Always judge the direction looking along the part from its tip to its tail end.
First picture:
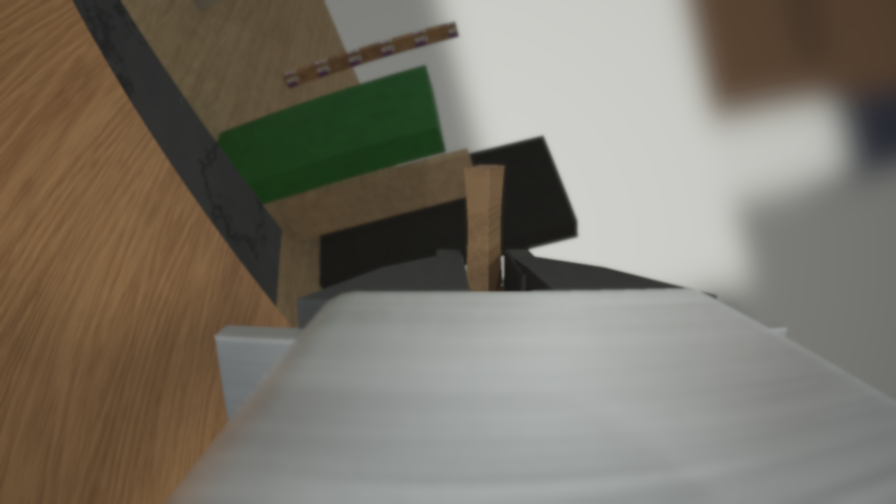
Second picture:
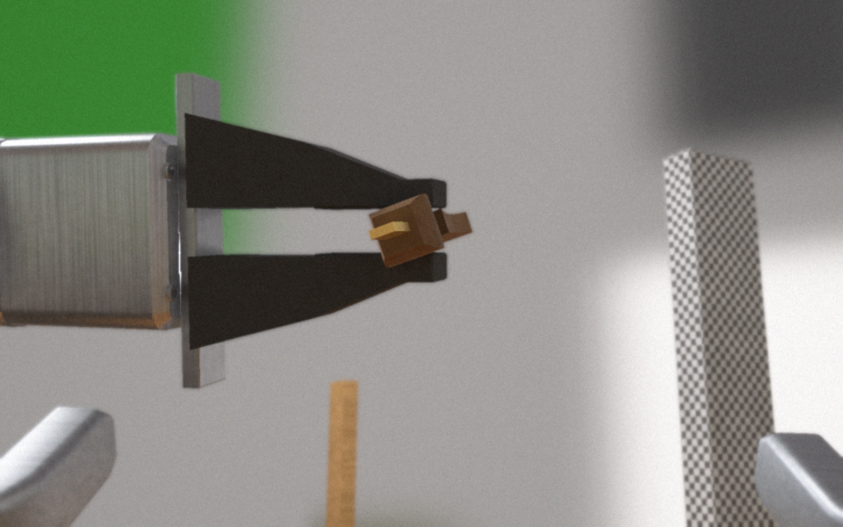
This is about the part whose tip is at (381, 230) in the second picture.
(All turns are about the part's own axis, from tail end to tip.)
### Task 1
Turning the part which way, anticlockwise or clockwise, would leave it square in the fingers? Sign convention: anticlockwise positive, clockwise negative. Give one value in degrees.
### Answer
-18.9

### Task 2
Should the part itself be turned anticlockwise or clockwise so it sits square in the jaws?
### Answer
clockwise
